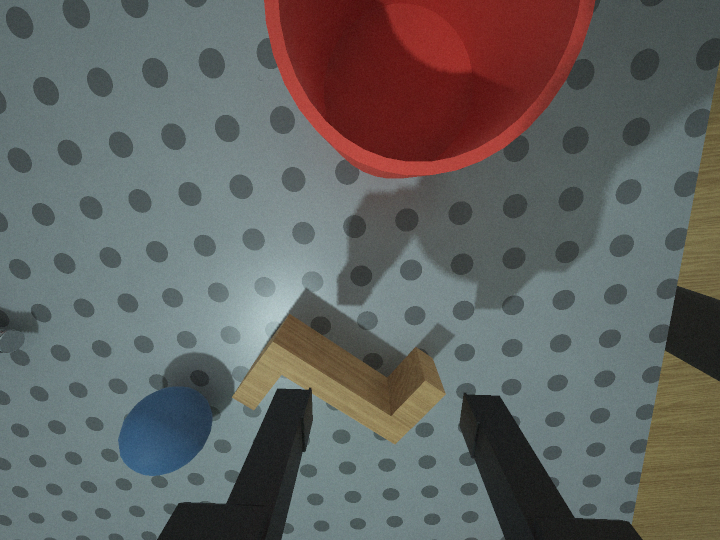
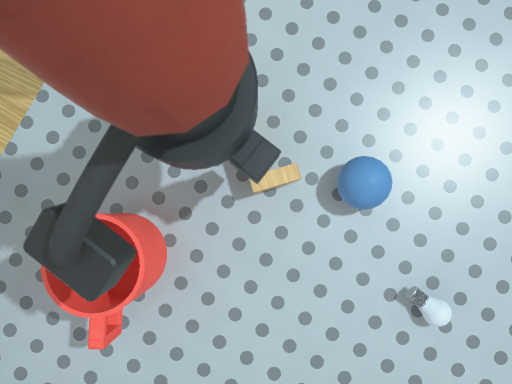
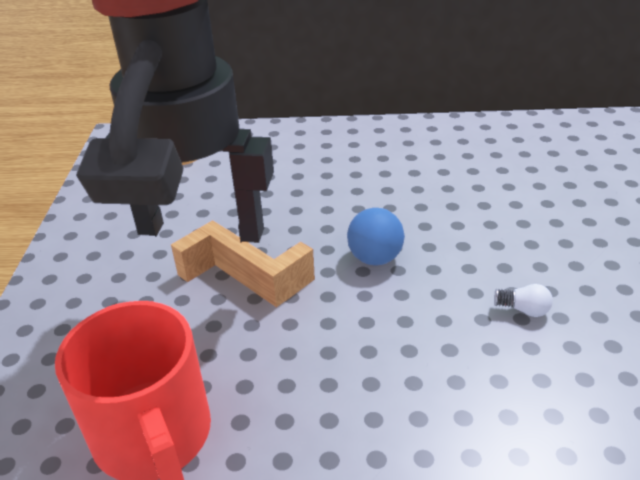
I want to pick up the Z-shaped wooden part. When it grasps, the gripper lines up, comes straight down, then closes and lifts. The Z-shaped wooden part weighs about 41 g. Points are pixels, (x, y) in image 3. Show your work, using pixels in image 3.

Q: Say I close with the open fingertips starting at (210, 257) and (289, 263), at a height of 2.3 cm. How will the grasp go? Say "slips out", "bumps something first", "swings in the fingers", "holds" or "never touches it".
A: Way in: a finger hits the Z-shaped wooden part at (290, 248).
Answer: bumps something first
